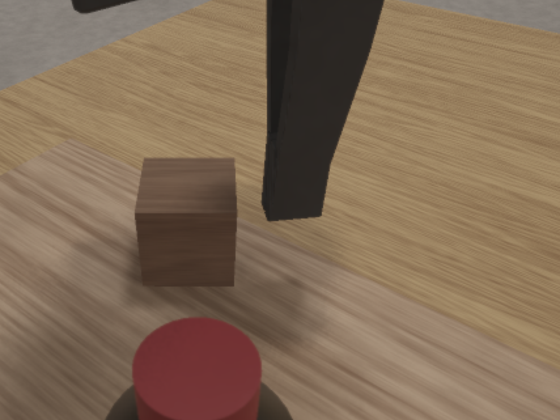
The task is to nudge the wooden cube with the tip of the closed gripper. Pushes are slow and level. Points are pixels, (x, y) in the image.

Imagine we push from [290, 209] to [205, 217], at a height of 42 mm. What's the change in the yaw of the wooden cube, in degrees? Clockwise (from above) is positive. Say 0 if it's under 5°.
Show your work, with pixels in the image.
In the image, it goes mostly left.
The center of mass is at [188, 221]. Projected to the push's height, it's at [187, 193].
The push's line passes below the center of mass.
Pushing left, below the center of mass, turns it clockwise.
Answer: 34
